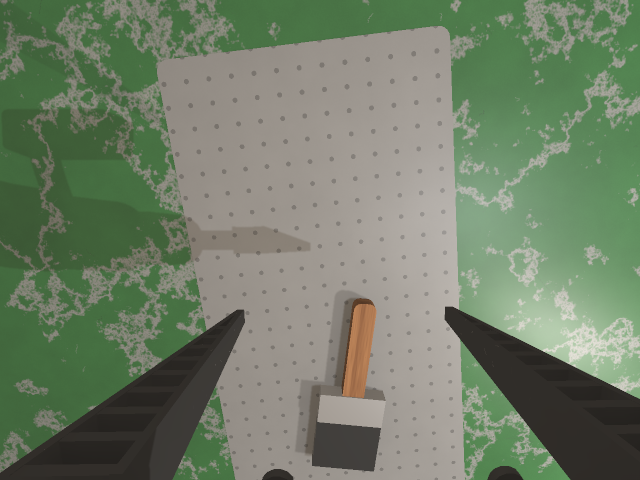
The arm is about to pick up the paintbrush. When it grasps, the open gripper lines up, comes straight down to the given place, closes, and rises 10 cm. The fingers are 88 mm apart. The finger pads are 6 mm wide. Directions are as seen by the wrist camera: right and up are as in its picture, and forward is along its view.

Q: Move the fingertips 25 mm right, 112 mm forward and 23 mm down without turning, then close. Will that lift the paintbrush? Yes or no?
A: Yes

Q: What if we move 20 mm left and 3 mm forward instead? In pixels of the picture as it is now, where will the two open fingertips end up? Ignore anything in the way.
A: (201, 313) and (396, 311)

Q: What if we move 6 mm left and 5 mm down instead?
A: (231, 326) and (431, 323)

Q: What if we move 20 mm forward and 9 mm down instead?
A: (254, 324) and (428, 321)

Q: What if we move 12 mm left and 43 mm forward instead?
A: (242, 297) and (393, 295)

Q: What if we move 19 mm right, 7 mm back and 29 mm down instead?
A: (286, 389) and (497, 386)

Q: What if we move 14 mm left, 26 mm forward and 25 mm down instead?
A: (229, 350) and (397, 348)

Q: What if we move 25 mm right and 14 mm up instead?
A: (301, 284) and (502, 281)

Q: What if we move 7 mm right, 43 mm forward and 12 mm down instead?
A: (275, 318) and (427, 316)
